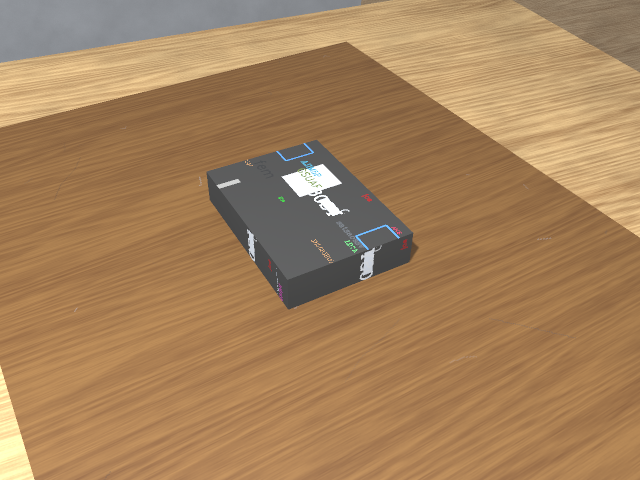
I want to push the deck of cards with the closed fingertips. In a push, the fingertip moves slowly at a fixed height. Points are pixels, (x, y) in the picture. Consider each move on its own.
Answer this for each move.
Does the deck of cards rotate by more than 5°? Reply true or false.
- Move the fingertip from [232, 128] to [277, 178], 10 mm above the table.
false
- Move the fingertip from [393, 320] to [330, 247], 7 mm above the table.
false
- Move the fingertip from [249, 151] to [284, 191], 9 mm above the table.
false
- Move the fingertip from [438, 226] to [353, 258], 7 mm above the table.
true
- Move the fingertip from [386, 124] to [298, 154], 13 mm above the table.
true
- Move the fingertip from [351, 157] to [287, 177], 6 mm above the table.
true
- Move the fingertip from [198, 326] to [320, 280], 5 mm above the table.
true
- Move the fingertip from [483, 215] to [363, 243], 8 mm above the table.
true
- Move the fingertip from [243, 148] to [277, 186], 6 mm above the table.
false
